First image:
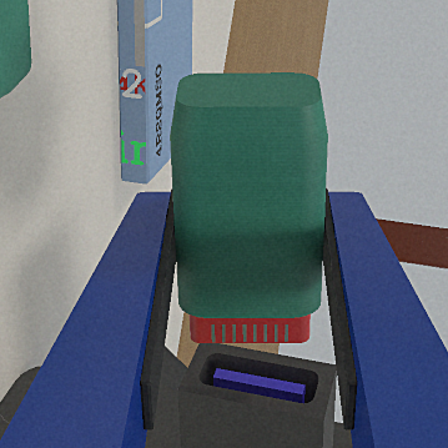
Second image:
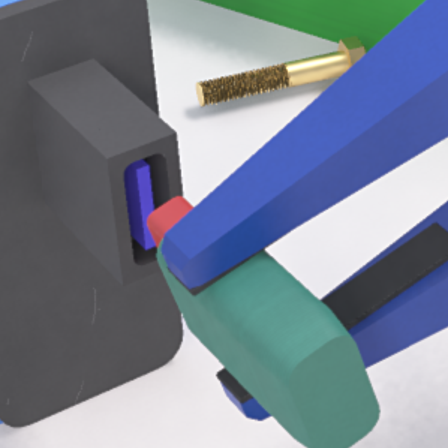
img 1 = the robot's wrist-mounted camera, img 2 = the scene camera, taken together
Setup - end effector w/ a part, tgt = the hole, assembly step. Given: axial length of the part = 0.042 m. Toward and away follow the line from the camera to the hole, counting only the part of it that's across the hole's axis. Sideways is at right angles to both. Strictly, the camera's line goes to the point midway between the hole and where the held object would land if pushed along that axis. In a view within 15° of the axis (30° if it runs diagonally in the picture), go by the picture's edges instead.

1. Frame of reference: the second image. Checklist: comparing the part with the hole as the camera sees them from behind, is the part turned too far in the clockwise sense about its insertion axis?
No

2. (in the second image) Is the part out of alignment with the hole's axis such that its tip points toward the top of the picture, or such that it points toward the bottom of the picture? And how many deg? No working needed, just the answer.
0°

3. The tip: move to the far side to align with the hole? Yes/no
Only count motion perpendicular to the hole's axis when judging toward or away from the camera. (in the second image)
no

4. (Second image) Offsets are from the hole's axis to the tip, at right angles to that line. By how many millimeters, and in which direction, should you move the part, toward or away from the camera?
1.3 mm toward the camera
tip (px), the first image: (249, 329)
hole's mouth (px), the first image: (258, 377)
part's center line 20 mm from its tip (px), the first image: (249, 224)
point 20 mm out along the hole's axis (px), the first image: (259, 279)
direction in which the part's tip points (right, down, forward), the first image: [0.00, 0.90, 0.44]
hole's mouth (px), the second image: (149, 210)
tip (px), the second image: (181, 248)
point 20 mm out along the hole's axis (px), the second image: (214, 273)
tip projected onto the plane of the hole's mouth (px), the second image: (150, 217)
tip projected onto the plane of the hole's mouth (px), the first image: (250, 375)
